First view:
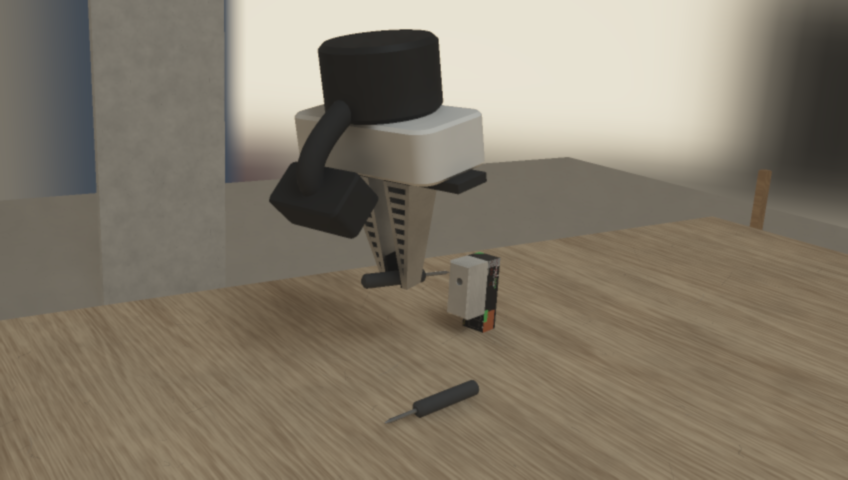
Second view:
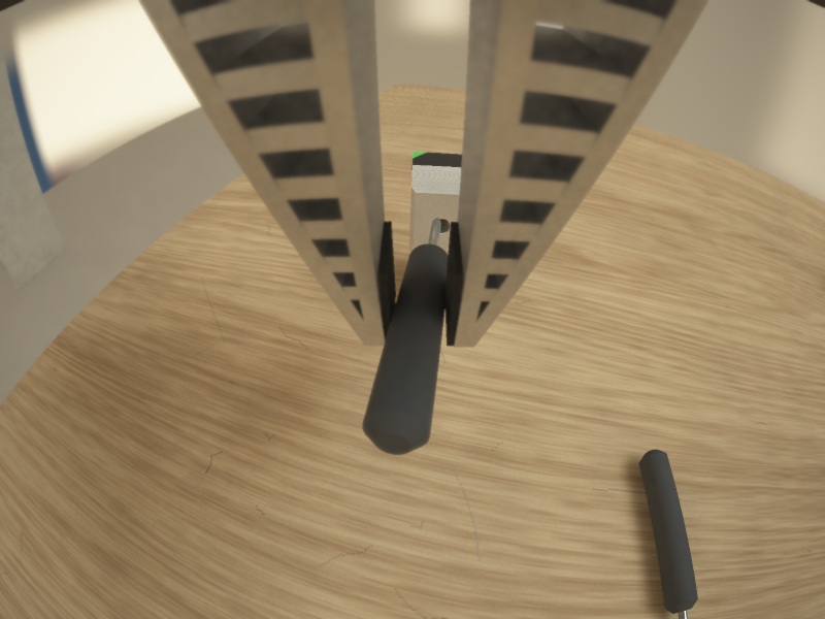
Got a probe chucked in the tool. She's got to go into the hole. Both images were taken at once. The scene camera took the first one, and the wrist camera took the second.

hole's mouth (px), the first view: [459, 281]
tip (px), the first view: [449, 272]
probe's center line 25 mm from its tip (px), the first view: [419, 275]
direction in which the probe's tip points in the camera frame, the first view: [0.74, -0.06, 0.67]
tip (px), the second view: [437, 217]
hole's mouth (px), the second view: [441, 226]
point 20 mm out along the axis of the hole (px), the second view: [445, 266]
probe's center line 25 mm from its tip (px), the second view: [428, 265]
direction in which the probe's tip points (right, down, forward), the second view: [0.13, -0.60, 0.79]
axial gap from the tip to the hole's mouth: 8.4 mm
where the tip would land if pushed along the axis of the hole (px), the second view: [436, 203]
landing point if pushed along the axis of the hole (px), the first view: [457, 269]

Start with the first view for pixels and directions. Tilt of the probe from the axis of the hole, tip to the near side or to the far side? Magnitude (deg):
4° to the near side
